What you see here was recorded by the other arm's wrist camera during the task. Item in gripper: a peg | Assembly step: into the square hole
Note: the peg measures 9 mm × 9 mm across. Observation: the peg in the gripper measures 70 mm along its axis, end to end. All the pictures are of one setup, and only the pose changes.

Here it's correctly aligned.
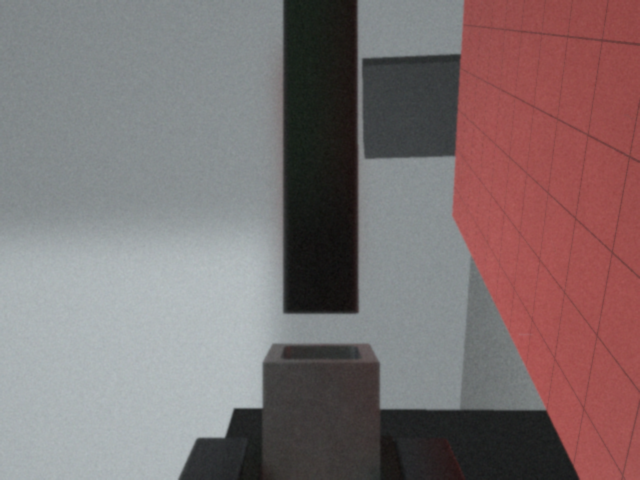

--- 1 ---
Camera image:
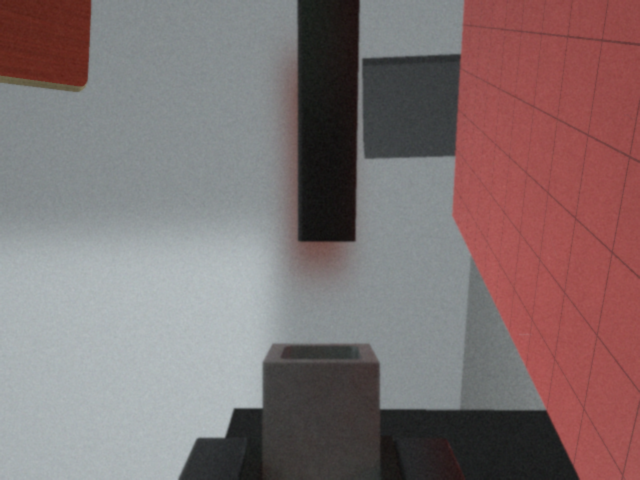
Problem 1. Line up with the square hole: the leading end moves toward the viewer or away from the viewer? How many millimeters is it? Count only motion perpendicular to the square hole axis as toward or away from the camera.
Toward, 19.3 mm
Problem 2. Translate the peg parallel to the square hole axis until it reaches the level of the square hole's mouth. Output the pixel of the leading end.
(326, 330)

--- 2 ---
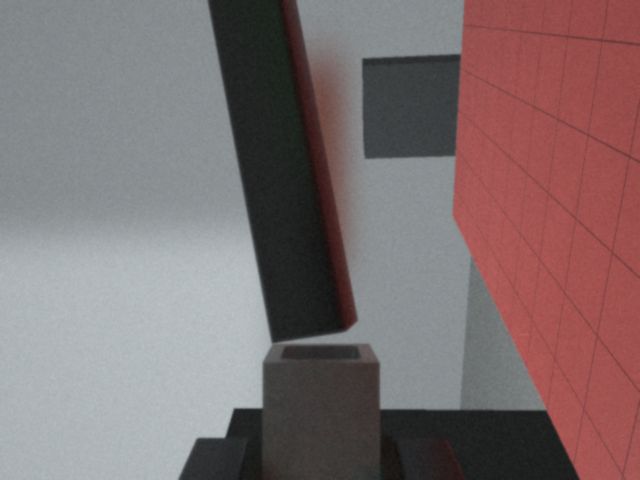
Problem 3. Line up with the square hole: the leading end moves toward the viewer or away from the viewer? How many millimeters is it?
Away, 2.9 mm
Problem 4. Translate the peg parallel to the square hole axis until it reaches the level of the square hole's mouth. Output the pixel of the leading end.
(316, 356)

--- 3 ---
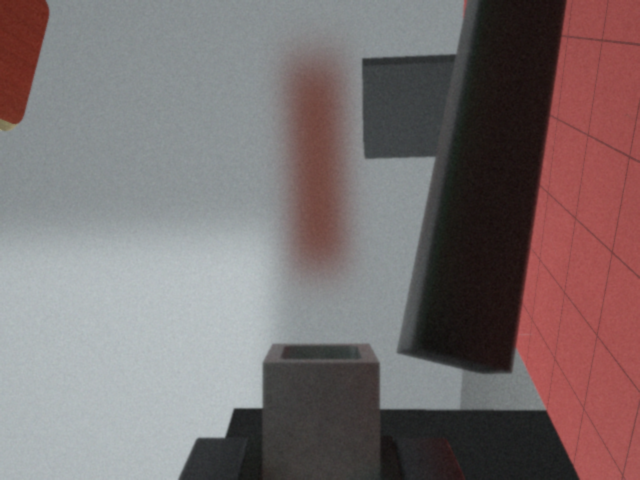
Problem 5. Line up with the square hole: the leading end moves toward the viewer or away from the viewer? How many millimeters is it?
Away, 15.6 mm
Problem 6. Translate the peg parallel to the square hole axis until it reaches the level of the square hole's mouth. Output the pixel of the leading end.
(449, 384)

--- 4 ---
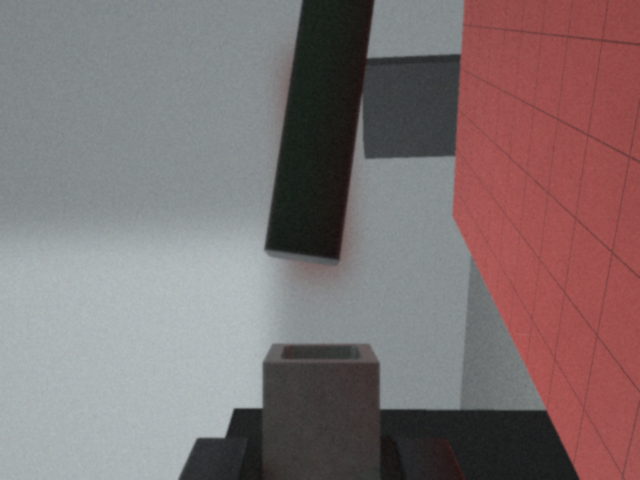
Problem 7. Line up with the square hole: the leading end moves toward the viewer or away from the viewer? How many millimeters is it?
Away, 0.8 mm
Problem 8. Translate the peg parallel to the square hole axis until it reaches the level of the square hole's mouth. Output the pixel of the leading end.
(302, 353)

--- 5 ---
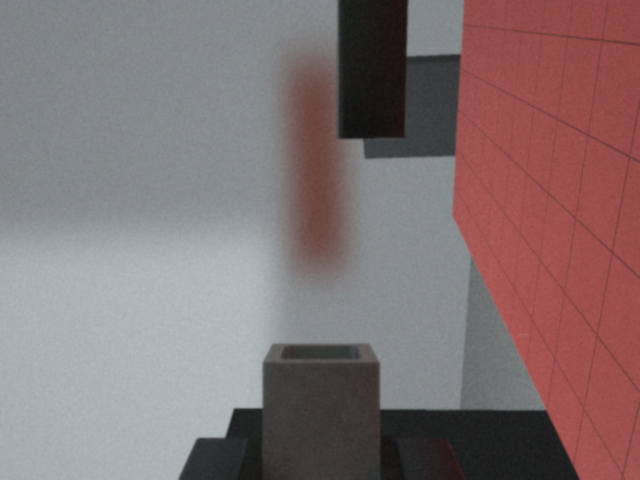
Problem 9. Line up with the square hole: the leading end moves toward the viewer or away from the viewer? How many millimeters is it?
Toward, 8.6 mm
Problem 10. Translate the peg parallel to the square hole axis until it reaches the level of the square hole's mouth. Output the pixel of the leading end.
(369, 341)

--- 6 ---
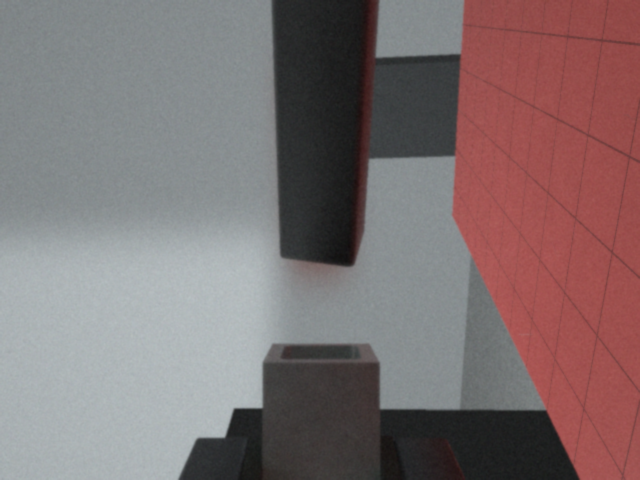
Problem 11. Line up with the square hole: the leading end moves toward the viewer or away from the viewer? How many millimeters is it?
Away, 1.4 mm
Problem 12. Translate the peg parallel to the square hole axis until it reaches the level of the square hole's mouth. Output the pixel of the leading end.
(323, 354)

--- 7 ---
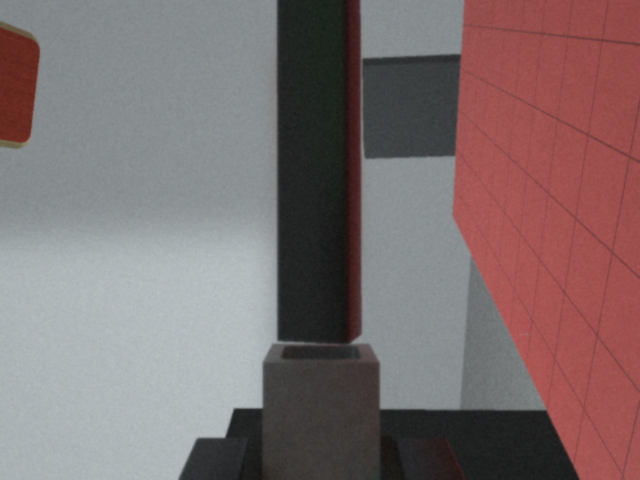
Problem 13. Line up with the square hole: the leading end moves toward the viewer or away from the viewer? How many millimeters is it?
0.0 mm
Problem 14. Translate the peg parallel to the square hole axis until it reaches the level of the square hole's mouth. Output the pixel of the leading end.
(321, 352)
